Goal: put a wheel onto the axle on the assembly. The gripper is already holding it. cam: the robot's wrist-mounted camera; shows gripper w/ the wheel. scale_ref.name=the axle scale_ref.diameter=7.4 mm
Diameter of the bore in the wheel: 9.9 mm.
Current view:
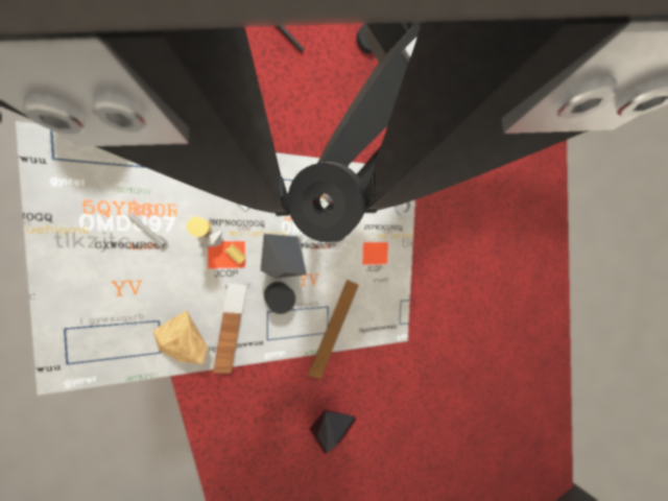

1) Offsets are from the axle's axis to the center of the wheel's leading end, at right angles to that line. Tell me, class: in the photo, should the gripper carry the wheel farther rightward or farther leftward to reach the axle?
It should carry it farther rightward.

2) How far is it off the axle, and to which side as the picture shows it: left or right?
1.5 mm to the left

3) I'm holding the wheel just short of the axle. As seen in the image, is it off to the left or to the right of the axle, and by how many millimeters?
To the left, 1.5 mm

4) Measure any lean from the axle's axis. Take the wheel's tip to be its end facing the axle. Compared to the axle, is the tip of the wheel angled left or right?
Right.

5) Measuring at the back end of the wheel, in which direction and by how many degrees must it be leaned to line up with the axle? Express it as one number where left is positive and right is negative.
-21°

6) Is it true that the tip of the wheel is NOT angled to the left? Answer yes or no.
yes
